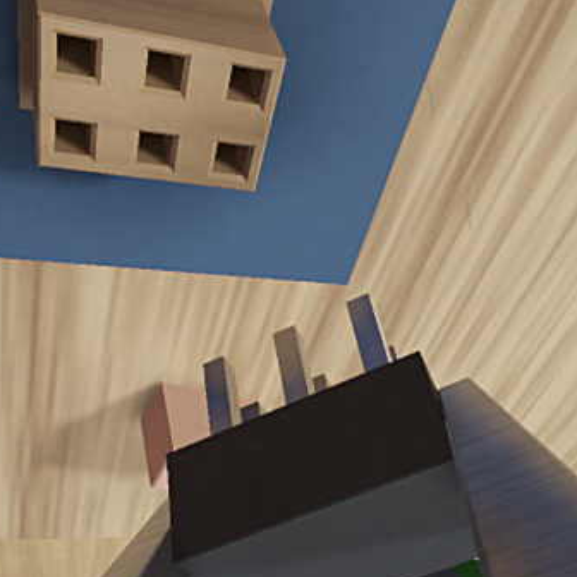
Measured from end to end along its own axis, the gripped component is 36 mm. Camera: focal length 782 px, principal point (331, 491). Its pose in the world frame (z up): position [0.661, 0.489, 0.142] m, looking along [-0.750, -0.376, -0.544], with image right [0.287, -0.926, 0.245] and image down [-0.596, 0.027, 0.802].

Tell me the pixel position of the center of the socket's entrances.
(160, 114)
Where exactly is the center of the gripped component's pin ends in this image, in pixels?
(303, 361)
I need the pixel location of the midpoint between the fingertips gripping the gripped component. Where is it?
(331, 476)
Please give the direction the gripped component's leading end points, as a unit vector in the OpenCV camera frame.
[-0.17, -0.80, 0.57]
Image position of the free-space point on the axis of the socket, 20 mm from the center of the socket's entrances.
(178, 194)
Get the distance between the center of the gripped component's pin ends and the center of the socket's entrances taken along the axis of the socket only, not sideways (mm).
29.2 mm
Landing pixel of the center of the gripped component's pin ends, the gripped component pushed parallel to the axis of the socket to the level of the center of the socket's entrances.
(267, 244)
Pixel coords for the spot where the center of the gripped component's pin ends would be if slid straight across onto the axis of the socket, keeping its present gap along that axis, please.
(188, 237)
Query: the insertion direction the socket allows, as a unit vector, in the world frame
[0.00, 0.00, -1.00]
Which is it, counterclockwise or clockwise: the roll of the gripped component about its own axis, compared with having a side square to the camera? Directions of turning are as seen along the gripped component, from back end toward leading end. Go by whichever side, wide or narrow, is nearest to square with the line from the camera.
Counterclockwise
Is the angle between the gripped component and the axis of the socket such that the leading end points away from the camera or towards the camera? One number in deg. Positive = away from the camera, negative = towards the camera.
+2
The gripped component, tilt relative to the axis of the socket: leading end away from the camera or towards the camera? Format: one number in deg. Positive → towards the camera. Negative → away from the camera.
-2
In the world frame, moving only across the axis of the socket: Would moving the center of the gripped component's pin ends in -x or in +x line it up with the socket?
+x
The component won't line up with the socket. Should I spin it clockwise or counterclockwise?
Spin it 39° clockwise.
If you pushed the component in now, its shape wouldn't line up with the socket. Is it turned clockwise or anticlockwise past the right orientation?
It's turned anticlockwise past it.
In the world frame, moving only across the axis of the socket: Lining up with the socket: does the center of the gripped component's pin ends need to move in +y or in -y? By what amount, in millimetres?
+y, 21.5 mm
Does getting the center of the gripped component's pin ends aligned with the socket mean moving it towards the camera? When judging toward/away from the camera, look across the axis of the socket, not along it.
Yes
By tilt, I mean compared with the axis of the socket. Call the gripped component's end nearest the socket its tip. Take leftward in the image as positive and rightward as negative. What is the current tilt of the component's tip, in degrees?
-4°
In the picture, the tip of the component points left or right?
right
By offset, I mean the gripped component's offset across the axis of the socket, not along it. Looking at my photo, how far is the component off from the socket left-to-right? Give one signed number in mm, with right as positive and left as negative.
+10.9 mm
